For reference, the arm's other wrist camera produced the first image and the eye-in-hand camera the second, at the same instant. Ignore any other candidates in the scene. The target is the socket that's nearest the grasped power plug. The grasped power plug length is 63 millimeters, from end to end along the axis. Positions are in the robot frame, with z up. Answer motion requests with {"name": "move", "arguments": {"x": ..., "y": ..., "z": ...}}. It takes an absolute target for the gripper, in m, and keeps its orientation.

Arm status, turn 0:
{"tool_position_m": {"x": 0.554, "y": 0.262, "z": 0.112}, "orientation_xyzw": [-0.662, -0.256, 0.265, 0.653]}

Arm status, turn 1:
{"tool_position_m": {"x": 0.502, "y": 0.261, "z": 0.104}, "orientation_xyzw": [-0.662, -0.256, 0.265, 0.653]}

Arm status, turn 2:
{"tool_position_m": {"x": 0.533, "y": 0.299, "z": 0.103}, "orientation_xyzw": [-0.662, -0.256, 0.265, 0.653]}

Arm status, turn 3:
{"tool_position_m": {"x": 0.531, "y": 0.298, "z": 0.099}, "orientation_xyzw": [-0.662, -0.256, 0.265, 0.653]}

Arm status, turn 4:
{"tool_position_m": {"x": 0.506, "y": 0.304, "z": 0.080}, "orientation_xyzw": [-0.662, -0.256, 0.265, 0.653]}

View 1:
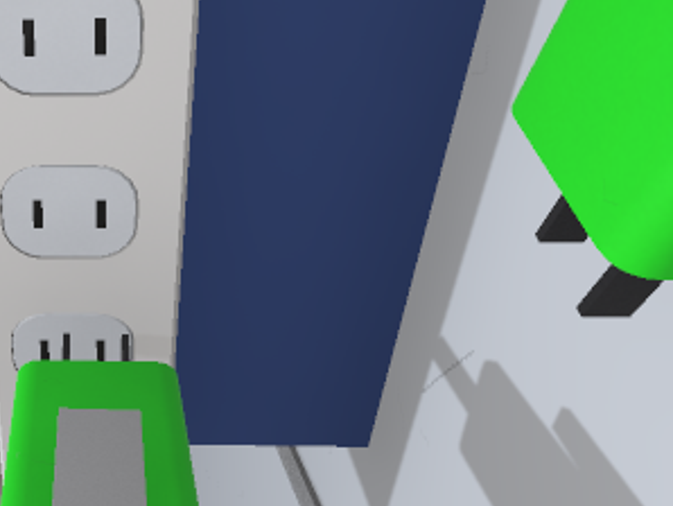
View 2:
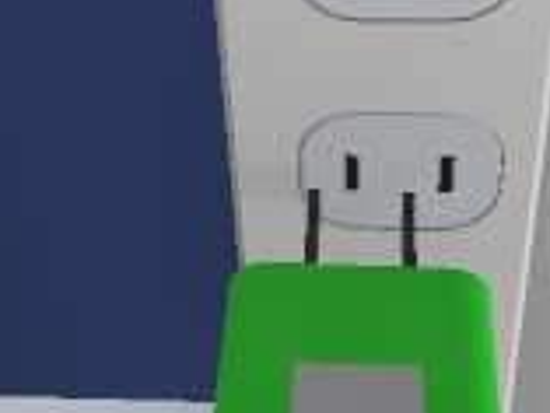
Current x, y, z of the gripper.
{"x": 0.506, "y": 0.304, "z": 0.080}

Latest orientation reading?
[-0.662, -0.256, 0.265, 0.653]

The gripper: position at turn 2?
{"x": 0.533, "y": 0.299, "z": 0.103}
